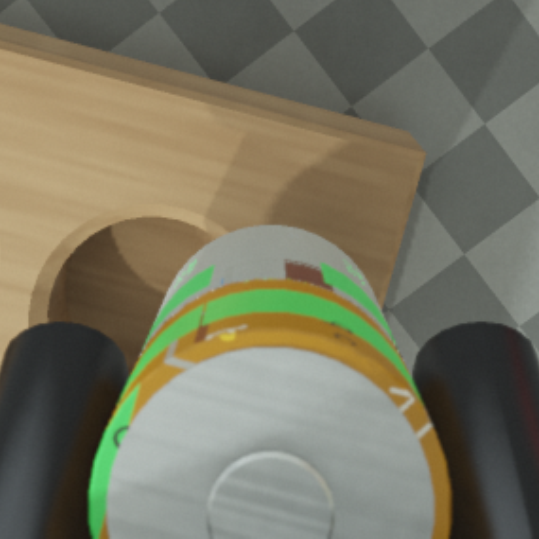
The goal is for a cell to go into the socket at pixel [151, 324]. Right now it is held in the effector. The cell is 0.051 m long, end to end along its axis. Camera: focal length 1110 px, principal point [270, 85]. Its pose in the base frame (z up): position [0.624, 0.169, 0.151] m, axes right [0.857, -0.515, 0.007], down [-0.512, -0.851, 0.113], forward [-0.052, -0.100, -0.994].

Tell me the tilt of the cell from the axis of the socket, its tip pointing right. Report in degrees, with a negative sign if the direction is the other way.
+1

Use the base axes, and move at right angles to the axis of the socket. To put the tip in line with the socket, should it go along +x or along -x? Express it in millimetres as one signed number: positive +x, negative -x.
-13

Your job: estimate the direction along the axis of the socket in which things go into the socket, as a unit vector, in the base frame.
[0.00, 0.00, -1.00]

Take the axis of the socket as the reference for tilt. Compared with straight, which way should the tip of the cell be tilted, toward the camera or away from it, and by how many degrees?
Toward the camera, 5°

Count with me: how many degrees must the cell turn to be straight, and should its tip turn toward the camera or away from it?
5 degrees, toward the camera.

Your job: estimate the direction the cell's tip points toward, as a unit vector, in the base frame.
[-0.04, -0.08, -1.00]

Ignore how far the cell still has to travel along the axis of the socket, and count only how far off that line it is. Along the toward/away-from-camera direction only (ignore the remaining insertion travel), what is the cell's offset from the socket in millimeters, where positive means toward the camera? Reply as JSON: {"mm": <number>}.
{"mm": 3}

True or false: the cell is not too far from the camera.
True

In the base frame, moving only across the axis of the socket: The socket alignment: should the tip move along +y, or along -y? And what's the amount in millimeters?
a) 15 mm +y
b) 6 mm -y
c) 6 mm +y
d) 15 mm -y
c

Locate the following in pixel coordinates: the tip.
[270, 335]

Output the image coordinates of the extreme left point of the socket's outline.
[45, 310]

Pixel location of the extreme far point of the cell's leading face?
[254, 444]

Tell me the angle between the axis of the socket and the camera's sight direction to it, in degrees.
19 degrees

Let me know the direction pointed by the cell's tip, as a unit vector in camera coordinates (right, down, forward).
[0.00, -0.02, 1.00]

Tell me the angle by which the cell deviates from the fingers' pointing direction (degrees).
30 degrees

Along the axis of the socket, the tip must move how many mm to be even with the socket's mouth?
8 mm

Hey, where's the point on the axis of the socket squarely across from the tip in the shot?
[144, 347]

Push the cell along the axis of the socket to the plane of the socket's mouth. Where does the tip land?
[269, 313]
